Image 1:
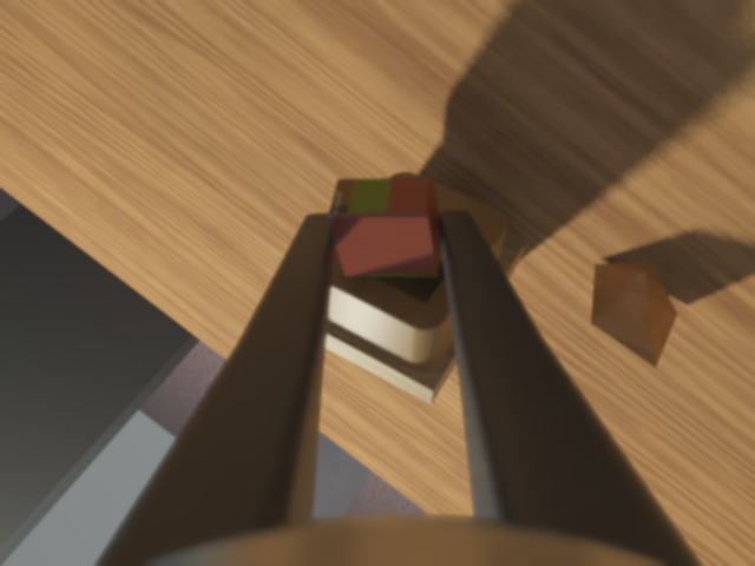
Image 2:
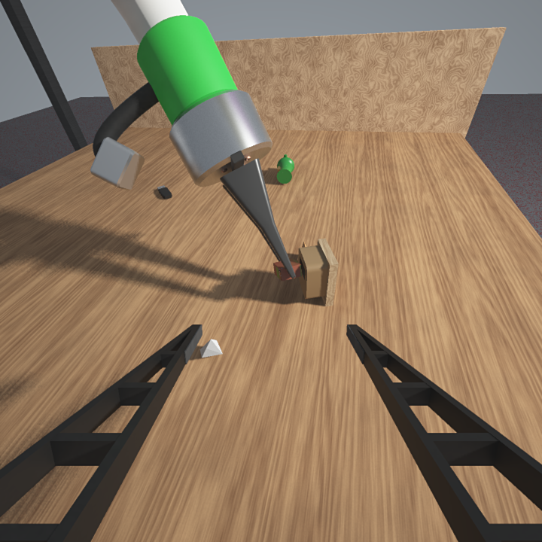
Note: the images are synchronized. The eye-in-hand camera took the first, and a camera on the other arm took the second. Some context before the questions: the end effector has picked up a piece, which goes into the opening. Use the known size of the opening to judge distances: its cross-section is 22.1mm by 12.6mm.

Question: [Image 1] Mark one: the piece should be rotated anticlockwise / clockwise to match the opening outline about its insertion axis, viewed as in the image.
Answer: clockwise
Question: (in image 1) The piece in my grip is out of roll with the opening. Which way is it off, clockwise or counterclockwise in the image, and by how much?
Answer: Counterclockwise, by 23°.
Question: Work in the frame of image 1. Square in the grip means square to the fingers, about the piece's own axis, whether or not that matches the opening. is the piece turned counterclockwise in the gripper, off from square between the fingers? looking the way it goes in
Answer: no
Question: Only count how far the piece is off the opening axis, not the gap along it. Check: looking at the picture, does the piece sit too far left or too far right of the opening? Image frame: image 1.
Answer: Too far left
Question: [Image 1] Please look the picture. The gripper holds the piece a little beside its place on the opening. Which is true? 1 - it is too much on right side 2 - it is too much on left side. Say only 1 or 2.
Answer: 2
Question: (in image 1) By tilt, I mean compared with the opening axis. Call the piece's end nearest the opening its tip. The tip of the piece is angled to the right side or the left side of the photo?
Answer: It is angled to the right side.
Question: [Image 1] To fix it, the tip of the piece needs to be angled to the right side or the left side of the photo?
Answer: It needs to be angled to the left side.
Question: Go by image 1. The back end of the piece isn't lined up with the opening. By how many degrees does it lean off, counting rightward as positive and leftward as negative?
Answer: -9°
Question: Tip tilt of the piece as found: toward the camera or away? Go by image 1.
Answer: As found, the tip is tilted 3° toward the camera.
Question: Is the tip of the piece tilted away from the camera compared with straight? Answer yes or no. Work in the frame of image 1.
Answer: no
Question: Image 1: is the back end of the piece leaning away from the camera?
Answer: yes
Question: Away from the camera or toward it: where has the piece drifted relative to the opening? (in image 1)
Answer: Toward it
